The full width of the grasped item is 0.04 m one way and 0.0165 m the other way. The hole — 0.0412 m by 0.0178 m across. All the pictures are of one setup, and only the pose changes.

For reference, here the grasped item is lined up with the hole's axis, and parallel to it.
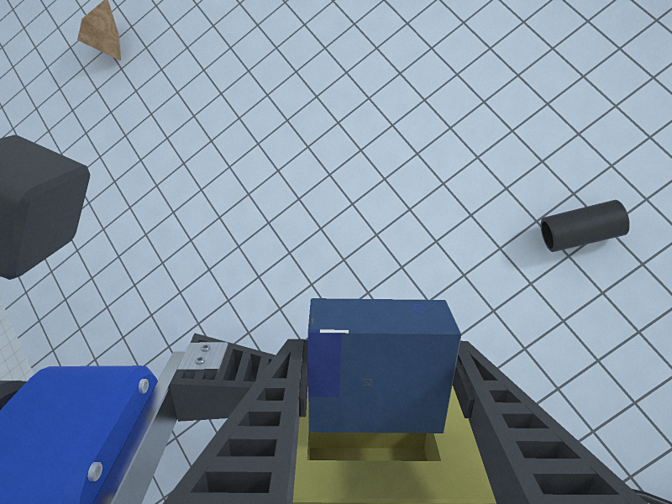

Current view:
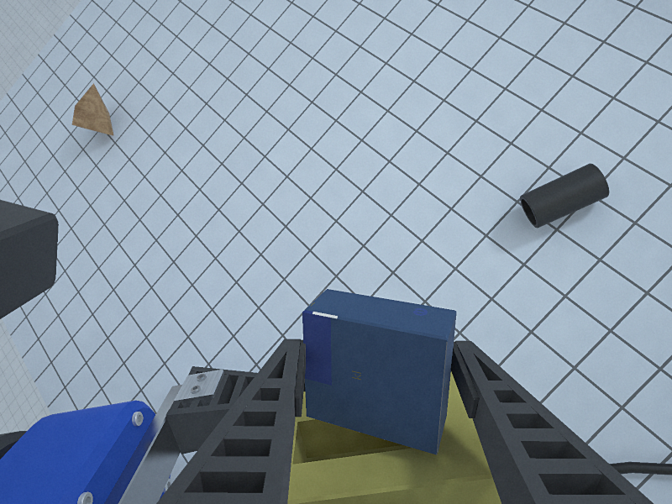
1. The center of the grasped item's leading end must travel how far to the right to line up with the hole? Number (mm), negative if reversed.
-6
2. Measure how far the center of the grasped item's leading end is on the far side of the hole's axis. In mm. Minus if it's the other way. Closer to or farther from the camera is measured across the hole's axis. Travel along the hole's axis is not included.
-1

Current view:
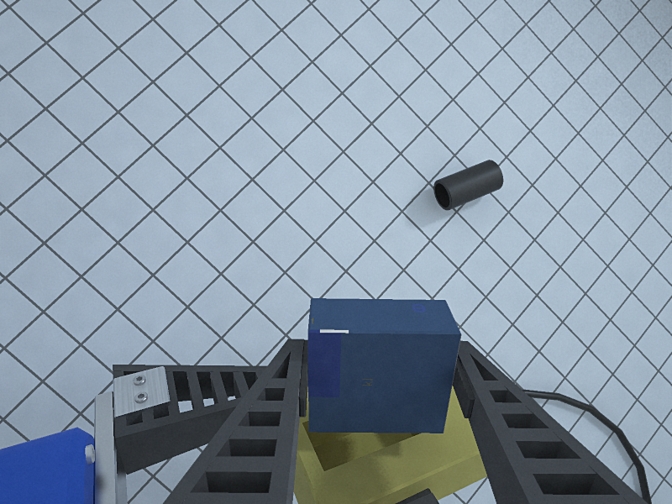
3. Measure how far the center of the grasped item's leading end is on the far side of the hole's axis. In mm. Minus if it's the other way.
-2

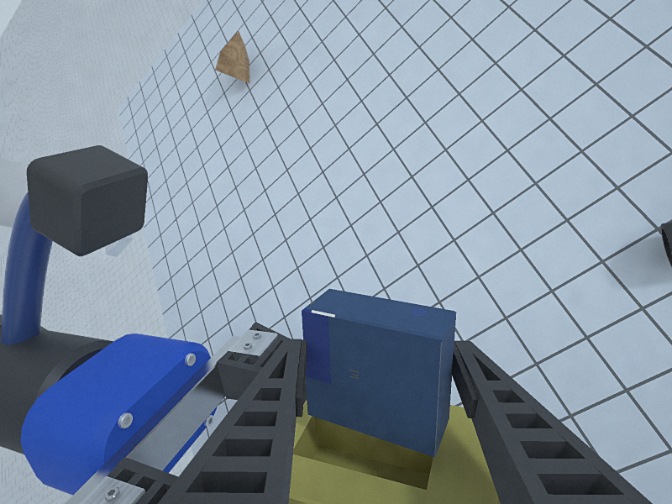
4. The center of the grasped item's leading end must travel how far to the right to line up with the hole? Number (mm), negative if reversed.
-5
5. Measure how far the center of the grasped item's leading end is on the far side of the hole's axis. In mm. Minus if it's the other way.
4

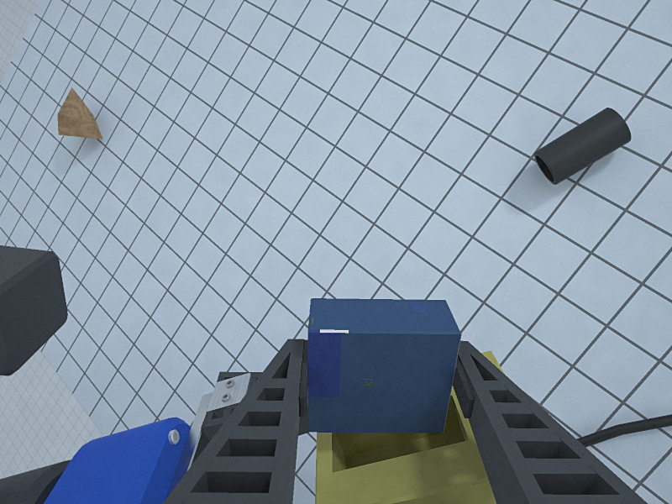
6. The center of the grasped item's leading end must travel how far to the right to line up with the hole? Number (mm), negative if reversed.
4
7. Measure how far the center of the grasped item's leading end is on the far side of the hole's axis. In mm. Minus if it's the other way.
4

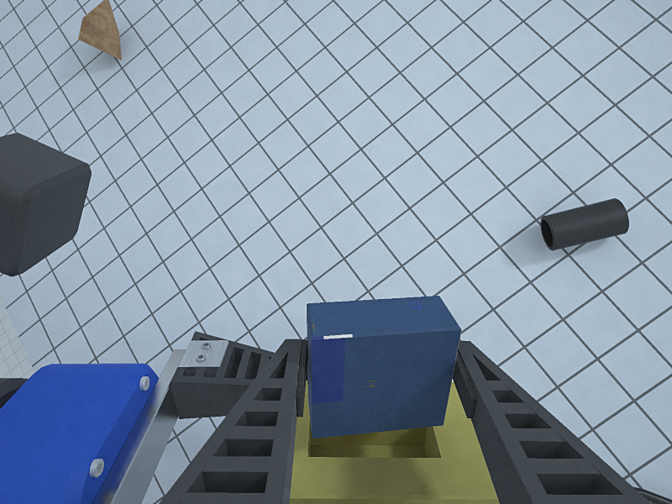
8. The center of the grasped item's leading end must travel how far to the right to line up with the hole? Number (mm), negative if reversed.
0
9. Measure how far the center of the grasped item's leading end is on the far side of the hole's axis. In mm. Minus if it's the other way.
0

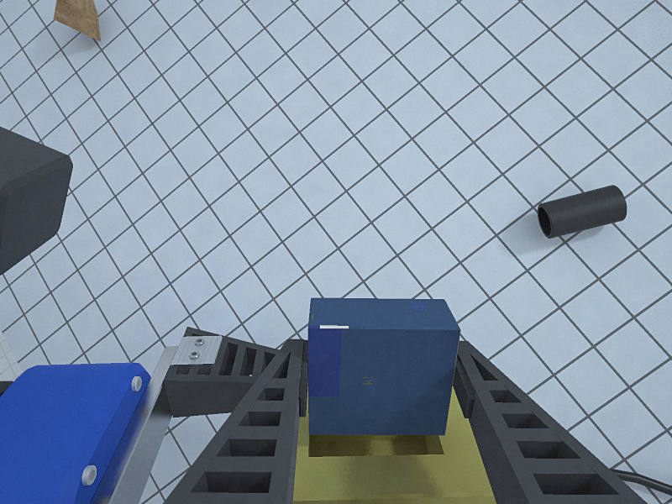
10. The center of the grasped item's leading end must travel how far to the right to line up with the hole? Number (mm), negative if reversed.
0
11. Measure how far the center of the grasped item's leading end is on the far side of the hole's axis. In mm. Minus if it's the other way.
-1

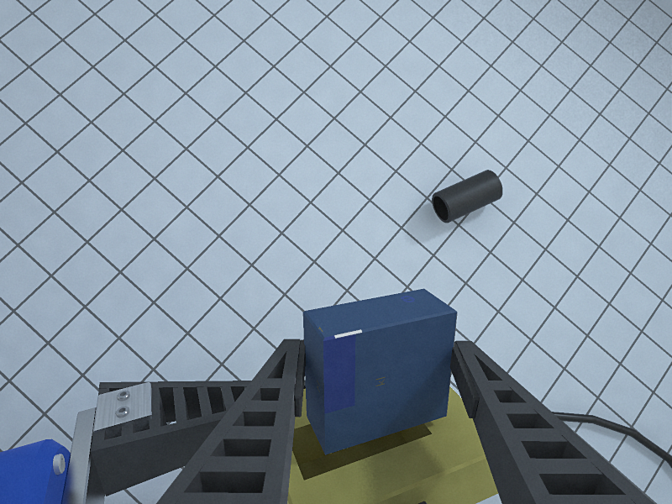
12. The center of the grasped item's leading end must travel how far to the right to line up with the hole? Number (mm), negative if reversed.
-5
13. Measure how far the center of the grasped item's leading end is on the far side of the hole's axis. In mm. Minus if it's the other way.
4
